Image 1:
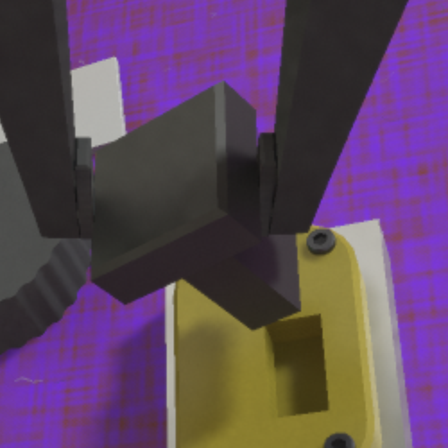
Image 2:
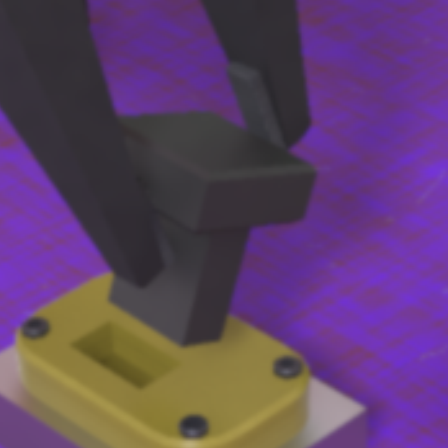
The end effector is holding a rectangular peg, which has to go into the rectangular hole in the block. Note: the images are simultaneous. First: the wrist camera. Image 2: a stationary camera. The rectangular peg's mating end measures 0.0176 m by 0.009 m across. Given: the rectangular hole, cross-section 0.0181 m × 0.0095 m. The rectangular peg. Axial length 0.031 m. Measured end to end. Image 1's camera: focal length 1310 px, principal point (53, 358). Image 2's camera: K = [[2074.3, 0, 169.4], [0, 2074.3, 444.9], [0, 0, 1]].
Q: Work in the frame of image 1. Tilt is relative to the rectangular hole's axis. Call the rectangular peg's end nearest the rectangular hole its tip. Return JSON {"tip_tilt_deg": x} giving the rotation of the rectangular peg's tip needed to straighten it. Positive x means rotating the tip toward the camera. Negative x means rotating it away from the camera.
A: {"tip_tilt_deg": -7.7}
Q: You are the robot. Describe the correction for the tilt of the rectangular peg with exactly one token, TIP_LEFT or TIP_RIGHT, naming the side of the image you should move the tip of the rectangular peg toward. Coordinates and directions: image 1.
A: TIP_LEFT
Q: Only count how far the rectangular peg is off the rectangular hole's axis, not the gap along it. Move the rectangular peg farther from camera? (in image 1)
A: No
